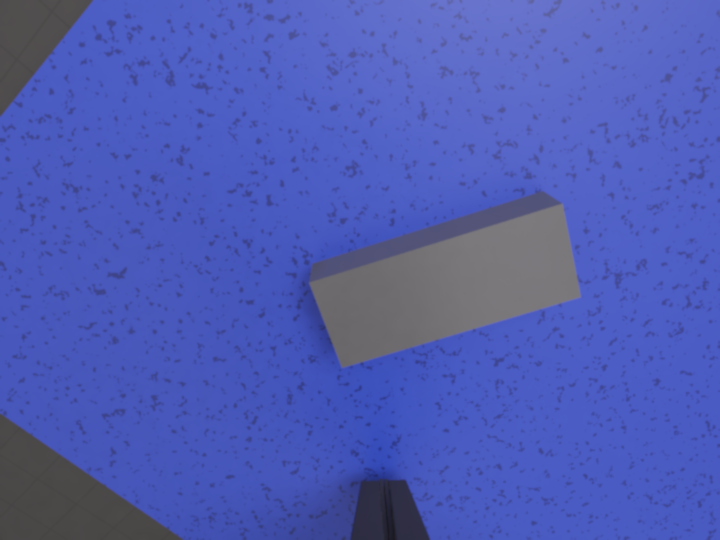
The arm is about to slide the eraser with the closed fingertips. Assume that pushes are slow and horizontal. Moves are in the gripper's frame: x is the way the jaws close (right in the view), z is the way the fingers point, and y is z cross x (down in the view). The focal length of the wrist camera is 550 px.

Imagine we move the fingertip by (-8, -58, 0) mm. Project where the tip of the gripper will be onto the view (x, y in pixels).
(351, 313)

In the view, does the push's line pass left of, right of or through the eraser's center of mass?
Left of it

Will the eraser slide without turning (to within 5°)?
No
